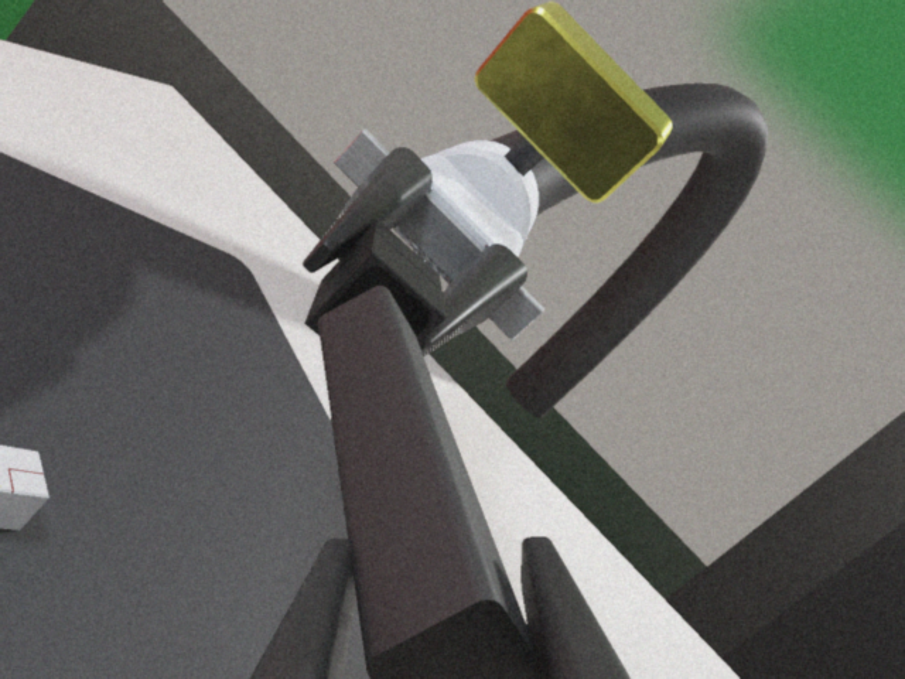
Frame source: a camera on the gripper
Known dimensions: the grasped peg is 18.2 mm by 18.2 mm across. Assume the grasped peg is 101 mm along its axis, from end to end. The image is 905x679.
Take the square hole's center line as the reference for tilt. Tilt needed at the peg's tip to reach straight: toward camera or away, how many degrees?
Away, 6°
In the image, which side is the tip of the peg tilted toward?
Left
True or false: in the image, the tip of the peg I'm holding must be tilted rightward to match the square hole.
True
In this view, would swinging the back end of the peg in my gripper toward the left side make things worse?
No
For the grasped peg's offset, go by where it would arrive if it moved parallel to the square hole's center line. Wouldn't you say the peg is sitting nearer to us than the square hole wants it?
Yes
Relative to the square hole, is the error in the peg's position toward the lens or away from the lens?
Toward the lens
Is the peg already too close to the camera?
Yes
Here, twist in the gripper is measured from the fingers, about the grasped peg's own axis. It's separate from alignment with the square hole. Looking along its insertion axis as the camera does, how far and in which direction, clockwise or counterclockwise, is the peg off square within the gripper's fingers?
It's 26° counterclockwise off square in the fingers.
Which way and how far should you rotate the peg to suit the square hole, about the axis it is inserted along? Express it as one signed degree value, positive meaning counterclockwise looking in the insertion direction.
+19°
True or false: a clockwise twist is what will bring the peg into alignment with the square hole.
False
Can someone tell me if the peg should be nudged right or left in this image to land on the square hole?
It should be nudged right.
